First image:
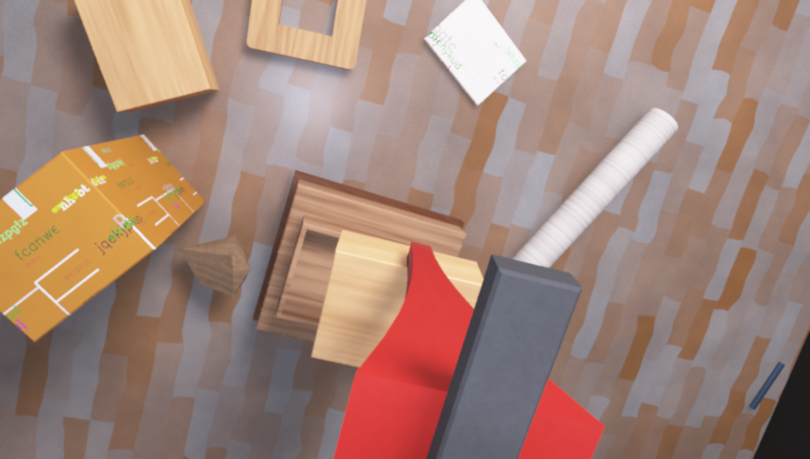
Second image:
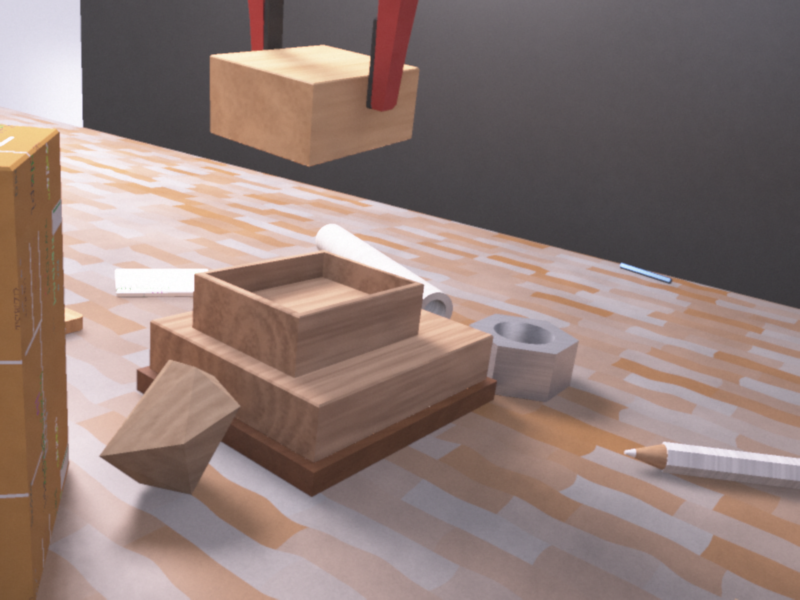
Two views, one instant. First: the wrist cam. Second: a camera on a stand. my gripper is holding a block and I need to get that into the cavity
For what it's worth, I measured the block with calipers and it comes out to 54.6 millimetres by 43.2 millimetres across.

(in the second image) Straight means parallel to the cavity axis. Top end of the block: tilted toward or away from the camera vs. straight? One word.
toward
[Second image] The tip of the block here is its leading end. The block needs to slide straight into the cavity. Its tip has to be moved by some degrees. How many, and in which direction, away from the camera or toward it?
9 degrees, toward the camera.
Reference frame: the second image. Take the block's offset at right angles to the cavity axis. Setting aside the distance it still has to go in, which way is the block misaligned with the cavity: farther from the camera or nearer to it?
Farther
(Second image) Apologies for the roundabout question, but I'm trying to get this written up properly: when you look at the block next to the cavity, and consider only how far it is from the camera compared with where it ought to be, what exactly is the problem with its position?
It's too far from the camera
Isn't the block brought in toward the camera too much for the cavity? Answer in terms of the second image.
No
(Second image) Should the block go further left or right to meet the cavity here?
right
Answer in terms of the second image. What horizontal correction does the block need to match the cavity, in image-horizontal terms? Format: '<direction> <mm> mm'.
right 3.4 mm
